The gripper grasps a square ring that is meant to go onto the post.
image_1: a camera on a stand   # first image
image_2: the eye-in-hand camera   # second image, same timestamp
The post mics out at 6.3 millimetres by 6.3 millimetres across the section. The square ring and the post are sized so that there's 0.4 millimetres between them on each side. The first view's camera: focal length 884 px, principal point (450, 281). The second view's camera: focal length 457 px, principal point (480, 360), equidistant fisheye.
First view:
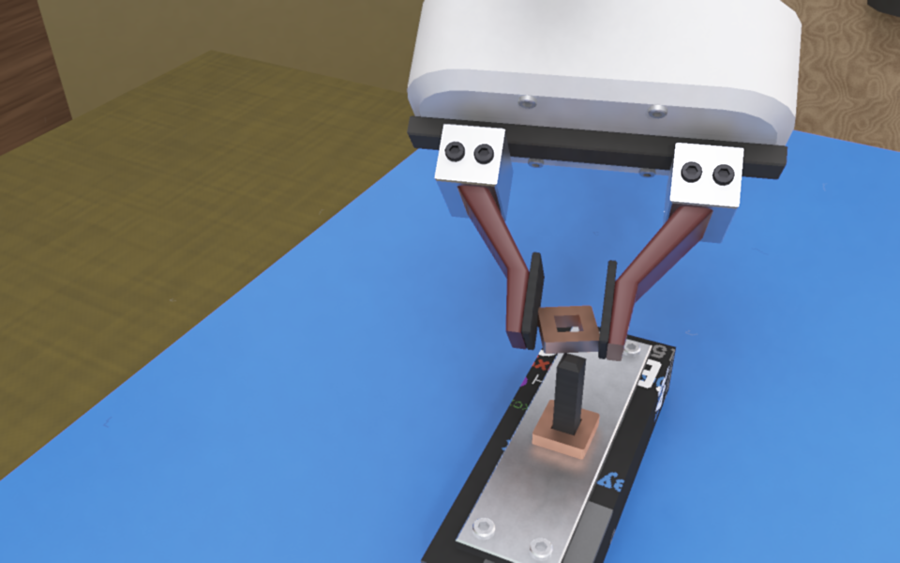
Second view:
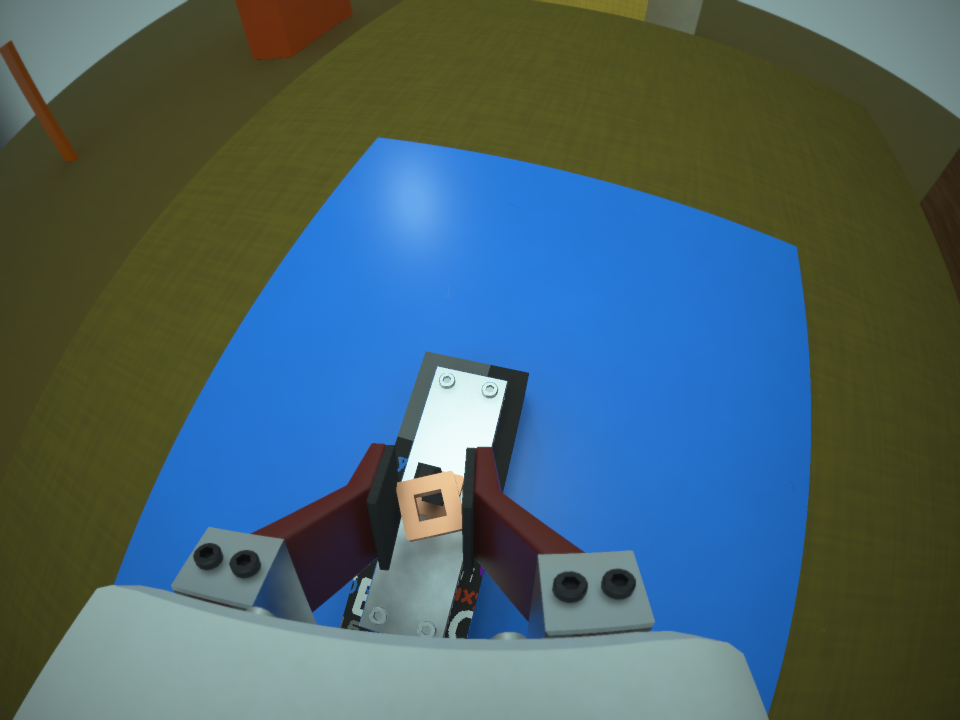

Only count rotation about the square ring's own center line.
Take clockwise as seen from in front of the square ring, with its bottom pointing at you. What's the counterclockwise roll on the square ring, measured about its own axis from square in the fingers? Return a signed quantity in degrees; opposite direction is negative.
-15
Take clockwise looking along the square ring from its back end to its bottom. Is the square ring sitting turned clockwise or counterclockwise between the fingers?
counterclockwise
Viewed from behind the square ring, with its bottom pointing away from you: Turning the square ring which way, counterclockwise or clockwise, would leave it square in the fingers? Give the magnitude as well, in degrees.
clockwise, 15°
